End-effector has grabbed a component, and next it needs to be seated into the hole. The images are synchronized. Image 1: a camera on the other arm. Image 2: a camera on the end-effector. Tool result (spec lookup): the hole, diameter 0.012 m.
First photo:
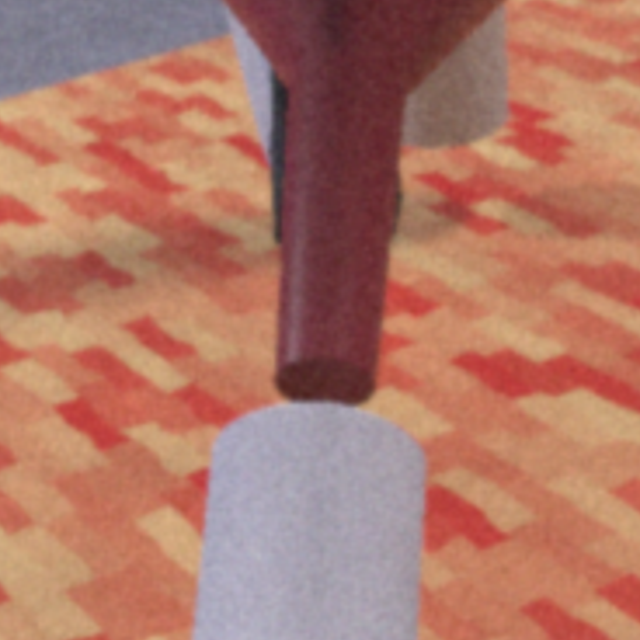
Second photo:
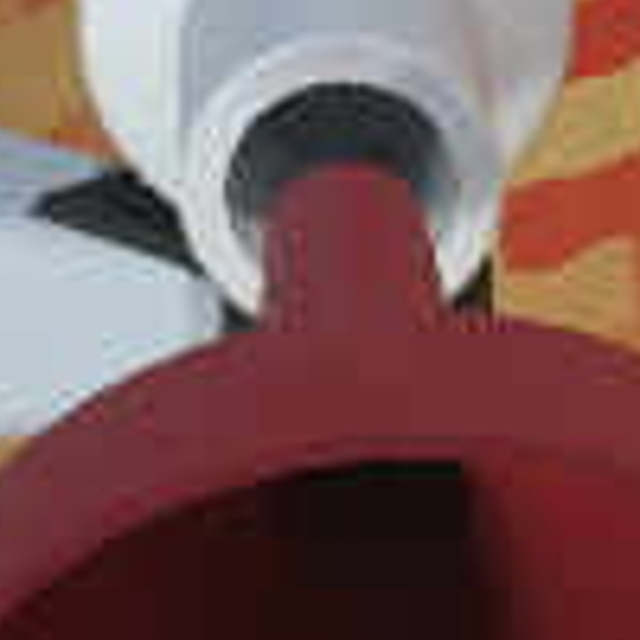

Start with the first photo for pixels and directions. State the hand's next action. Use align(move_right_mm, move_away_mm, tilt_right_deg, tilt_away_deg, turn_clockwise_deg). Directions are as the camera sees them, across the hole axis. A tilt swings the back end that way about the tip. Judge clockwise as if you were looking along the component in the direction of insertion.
align(0.0, 0.0, 0, 0, 0)
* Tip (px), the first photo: x=324, y=384
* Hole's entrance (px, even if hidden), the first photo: x=319, y=455
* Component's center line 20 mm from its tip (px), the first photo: x=341, y=180
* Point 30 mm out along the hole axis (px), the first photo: x=343, y=146
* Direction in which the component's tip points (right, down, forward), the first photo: [-0.09, 0.89, -0.45]
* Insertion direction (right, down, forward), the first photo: [-0.09, 0.89, -0.45]
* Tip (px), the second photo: x=346, y=240
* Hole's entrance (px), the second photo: x=341, y=191
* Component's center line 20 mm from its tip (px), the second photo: x=362, y=413
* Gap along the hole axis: 6.5 mm
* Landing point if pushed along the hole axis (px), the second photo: x=341, y=191
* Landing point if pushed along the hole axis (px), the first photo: x=319, y=455
